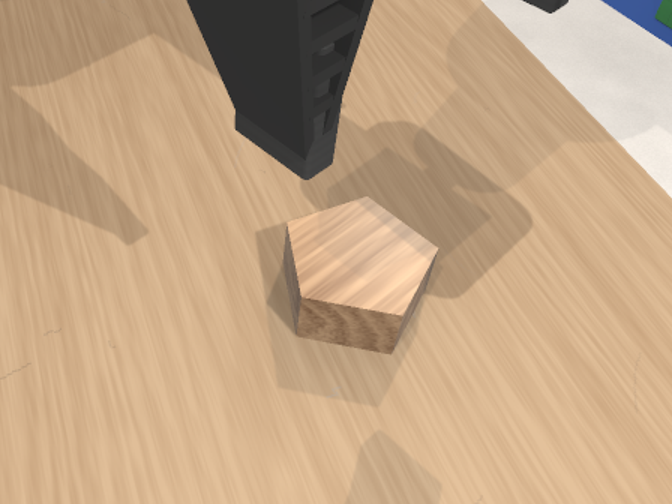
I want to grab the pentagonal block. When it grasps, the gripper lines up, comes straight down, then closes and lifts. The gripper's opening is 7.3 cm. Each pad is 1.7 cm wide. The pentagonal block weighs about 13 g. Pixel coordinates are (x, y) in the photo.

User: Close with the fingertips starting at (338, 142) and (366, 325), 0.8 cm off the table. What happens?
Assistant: A finger hits the pentagonal block on the way in.
